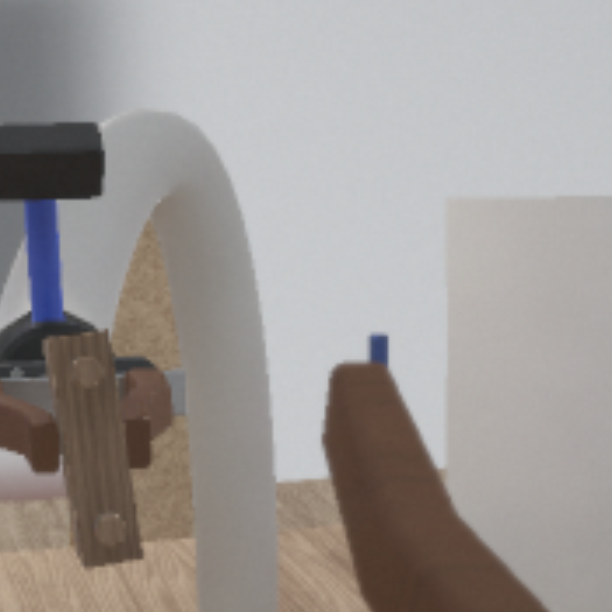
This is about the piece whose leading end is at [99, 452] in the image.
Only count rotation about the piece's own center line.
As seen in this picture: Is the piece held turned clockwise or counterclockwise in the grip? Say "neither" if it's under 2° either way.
counterclockwise
